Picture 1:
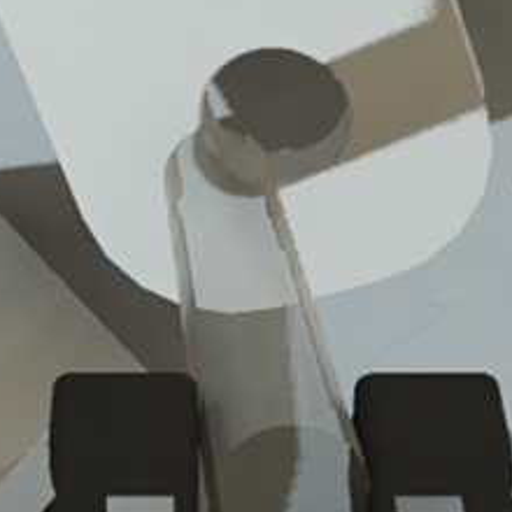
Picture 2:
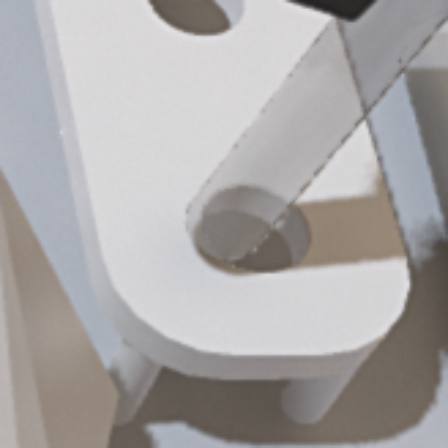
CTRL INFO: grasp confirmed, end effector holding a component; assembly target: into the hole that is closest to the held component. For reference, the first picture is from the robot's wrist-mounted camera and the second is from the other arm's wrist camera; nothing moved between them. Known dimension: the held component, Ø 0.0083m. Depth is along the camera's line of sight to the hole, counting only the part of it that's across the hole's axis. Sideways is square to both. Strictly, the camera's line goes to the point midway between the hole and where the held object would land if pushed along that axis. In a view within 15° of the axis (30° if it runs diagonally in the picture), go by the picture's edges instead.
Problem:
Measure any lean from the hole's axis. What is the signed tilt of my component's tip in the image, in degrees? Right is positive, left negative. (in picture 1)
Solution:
-8.0°
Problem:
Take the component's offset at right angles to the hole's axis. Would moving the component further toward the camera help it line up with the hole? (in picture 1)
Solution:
Yes
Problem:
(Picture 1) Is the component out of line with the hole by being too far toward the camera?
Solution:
No
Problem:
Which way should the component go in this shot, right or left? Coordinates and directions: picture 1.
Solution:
It should go right.
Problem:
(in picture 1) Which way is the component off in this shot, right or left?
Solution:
It's off to the left.
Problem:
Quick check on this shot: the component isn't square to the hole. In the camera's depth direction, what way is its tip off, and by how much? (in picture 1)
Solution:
Away from the camera, 7.9°
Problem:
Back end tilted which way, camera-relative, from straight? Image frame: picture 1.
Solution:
Toward the camera.
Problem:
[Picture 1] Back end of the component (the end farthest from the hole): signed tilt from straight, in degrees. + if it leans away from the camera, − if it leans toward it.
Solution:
-7.9°
